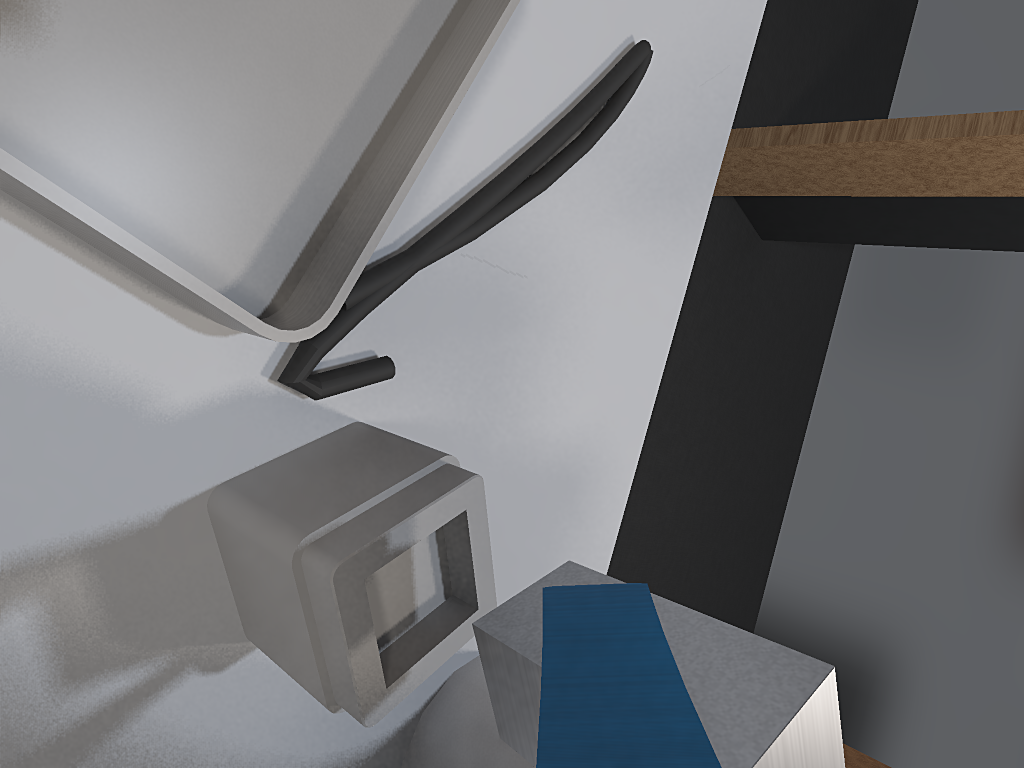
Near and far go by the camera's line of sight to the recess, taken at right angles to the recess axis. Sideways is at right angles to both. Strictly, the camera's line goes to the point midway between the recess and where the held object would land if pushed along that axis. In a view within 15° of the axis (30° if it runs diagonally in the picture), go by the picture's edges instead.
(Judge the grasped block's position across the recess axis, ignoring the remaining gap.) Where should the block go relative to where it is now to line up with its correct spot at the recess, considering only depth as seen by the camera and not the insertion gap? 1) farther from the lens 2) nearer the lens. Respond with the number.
2

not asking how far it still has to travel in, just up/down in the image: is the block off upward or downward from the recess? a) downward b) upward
b

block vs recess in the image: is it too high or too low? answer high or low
high

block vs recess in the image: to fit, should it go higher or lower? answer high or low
low

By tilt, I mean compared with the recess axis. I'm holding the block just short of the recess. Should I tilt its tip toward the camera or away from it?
Toward the camera.

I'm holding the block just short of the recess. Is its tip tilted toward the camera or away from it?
Away from the camera.
